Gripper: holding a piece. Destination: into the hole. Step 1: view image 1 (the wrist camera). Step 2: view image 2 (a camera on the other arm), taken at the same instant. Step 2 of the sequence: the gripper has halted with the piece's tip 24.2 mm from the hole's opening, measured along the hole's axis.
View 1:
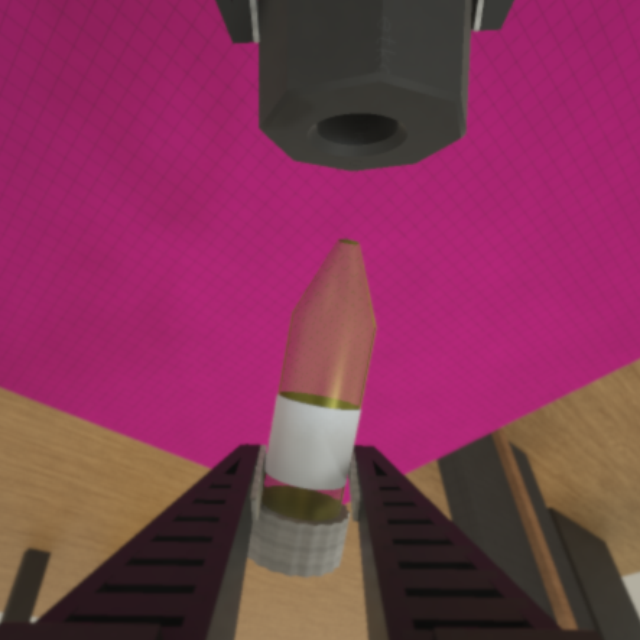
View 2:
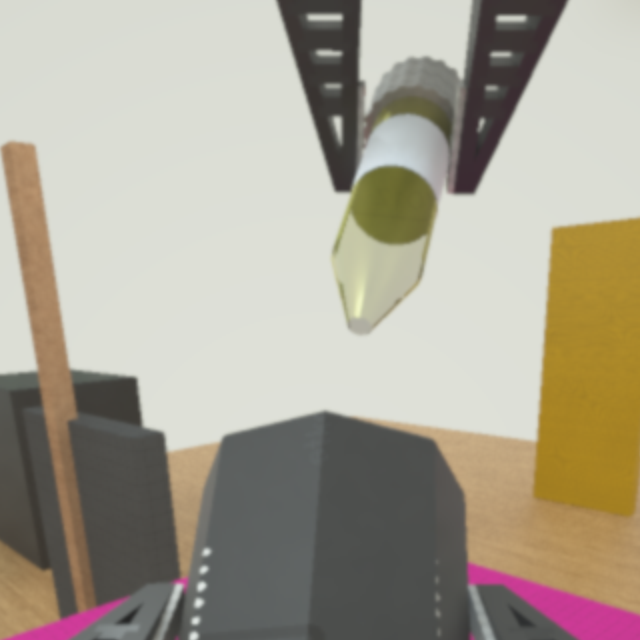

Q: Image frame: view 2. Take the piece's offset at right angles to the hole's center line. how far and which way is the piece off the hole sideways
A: 1.9 mm right
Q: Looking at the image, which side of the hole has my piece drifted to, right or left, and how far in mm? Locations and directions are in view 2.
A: Right, 1.9 mm
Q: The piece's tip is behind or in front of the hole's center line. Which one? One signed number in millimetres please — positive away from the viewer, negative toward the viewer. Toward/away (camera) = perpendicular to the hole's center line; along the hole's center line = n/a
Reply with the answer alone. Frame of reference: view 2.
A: -12.9
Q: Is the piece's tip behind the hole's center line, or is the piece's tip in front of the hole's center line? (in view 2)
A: In front
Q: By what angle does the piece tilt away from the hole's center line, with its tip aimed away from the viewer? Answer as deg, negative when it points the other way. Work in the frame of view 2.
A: -1
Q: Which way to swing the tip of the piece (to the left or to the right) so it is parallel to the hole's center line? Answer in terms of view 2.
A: Right
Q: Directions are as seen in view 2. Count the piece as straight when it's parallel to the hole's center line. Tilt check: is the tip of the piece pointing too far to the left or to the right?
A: left
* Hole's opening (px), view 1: x=356, y=137
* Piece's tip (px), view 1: x=348, y=241
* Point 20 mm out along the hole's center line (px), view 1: x=354, y=234
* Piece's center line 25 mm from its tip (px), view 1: x=324, y=369
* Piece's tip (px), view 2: x=359, y=326
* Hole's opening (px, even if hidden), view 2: x=339, y=488
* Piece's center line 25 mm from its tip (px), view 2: x=387, y=228
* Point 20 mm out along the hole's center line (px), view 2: x=345, y=393
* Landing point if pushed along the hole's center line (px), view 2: x=353, y=446
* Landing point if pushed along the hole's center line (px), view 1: x=351, y=107
